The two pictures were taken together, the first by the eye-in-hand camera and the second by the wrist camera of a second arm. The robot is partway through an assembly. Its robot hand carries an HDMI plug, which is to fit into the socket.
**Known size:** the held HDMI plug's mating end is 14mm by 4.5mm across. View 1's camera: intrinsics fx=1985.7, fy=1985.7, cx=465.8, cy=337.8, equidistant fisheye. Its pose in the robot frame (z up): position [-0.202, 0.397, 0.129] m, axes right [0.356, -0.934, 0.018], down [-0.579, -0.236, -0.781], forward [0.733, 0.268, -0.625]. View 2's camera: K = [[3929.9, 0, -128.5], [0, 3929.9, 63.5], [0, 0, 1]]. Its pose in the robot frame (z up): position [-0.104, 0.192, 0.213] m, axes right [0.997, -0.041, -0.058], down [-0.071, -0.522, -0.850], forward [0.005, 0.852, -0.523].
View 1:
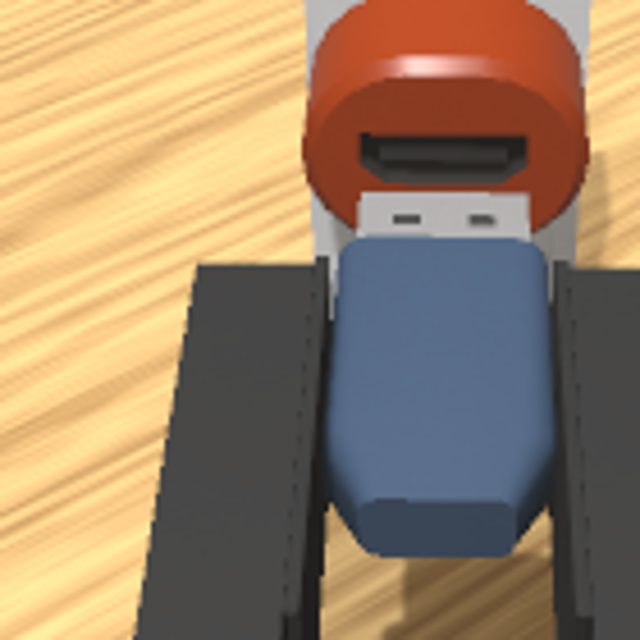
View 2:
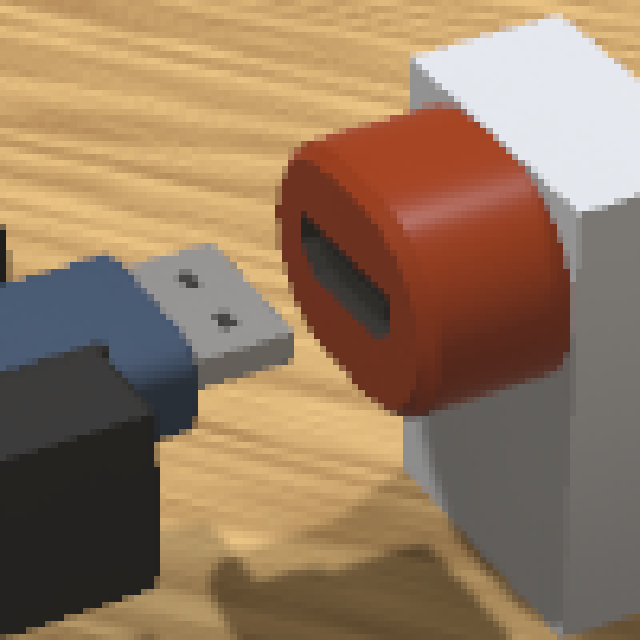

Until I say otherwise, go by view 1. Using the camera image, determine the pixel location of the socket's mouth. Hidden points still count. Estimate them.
(443,159)
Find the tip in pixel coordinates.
(444,212)
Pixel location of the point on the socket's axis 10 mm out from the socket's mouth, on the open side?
(441,225)
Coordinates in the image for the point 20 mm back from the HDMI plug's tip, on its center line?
(440,363)
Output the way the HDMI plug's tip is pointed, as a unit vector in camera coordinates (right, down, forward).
[0.00, -0.63, 0.78]
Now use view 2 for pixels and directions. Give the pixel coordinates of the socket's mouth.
(344,280)
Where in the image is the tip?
(255,308)
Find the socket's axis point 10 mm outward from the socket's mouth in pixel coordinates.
(232,314)
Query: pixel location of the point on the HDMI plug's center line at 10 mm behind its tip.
(141,342)
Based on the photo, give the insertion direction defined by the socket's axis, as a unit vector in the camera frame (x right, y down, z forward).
[0.92, -0.25, 0.31]
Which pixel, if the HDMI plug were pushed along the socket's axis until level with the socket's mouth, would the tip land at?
(345,281)
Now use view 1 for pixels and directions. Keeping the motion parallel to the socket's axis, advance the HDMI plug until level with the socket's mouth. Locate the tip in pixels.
(445,159)
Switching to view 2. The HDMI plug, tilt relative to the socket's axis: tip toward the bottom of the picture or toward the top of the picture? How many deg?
0 degrees
